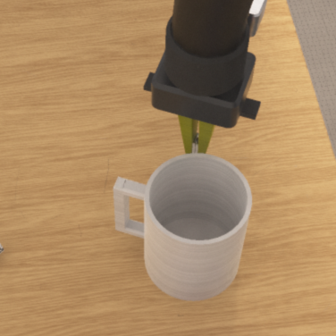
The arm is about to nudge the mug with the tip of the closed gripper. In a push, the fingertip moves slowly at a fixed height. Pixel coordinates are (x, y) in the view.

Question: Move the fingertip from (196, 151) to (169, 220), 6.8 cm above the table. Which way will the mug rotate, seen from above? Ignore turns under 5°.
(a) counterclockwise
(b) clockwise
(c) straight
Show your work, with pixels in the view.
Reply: In the view, it goes mostly down.
The center of mass is at (187, 231). Projected to the push's height, it's at (188, 217).
The push's line passes left of the center of mass.
Pushing down, left of the center of mass, turns it counterclockwise.
Answer: a
